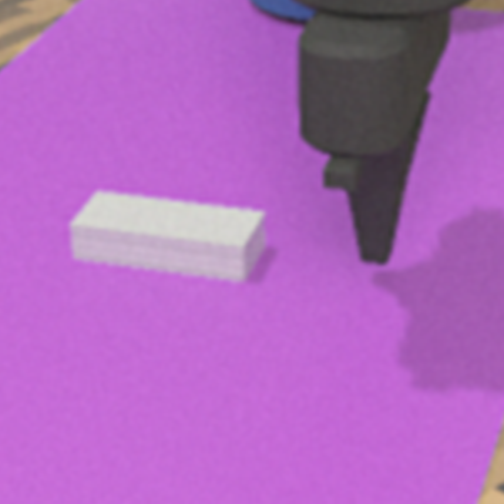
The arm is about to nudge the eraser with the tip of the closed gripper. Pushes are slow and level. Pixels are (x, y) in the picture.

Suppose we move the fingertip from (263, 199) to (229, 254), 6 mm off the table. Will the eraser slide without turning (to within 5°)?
No
